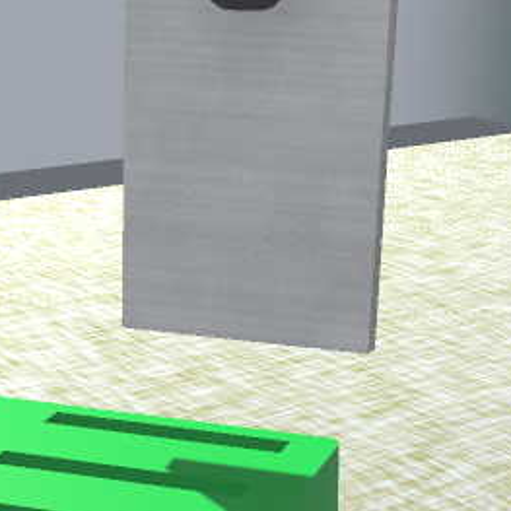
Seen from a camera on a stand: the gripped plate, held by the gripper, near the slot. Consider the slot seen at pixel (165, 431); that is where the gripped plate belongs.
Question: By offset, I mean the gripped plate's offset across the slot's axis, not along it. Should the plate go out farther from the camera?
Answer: Yes
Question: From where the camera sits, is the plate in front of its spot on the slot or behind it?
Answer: in front
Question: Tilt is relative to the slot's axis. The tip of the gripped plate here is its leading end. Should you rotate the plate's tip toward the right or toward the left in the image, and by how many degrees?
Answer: Toward the right, 3°
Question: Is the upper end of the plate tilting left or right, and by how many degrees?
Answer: Right, 3 degrees
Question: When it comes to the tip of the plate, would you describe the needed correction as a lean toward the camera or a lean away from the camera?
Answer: Away
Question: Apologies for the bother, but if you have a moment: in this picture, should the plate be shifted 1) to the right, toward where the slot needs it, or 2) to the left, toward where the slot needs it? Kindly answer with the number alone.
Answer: 2
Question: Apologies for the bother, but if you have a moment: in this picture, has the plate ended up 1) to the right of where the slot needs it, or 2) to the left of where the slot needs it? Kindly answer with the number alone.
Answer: 1
